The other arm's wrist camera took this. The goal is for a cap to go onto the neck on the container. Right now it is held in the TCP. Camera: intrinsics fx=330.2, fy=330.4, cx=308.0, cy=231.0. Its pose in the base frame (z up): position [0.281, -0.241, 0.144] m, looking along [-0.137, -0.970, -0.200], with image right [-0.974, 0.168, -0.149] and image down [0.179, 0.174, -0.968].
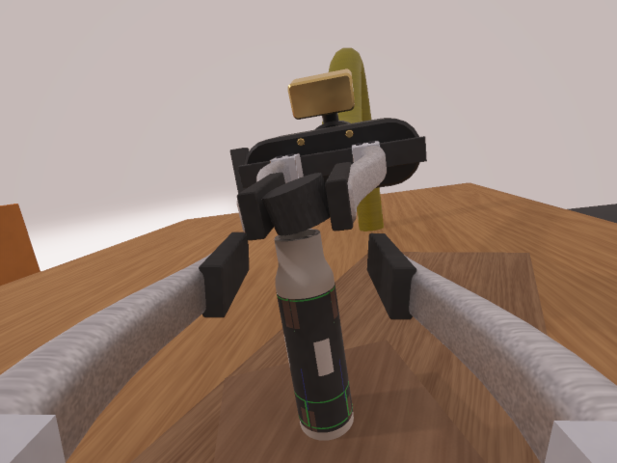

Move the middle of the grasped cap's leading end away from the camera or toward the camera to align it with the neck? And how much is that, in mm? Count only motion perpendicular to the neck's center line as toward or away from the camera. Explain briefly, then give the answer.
Bottom at (306, 221), neck at (297, 234)
Gap along the axis ≈ 6.2 mm
Pushed straight on, it lands at (308, 236)
Its miss has a component of 4.2 px toward the camera
Scale that way ≈ 0.52 px/mm
Offset = 4.2 / 0.52 = 8.1 mm
Answer: away, 8.1 mm
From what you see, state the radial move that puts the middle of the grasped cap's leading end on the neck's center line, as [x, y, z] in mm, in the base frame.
[3.3, -8.5, 0.0]
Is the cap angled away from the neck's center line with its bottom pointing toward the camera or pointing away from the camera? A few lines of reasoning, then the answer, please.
If it were straight, the cap would be seen about 80° from end-on
It's seen about 76° from end-on
Its upper end leans 80 - 76 = 4° toward the camera, so its bottom points away from the camera
Answer: away
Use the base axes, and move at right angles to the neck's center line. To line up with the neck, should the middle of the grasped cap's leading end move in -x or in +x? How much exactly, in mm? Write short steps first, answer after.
Move right ≈ -4.3 mm, along [-0.99, 0.12, 0.00]
Move away from the camera ≈ 8.1 mm, along [-0.12, -0.99, 0.00]
x: -4.3 × -0.99 + 8.1 × -0.12 = 3.3 mm
Answer: +x, 3.3 mm
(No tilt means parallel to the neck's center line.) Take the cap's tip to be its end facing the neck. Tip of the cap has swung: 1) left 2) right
2
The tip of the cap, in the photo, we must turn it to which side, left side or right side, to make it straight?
left
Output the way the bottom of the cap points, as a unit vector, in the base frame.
[-0.24, -0.05, -0.97]
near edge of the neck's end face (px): (297, 239)
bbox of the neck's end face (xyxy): [273, 228, 320, 240]
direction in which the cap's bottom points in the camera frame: [0.37, 0.89, 0.28]
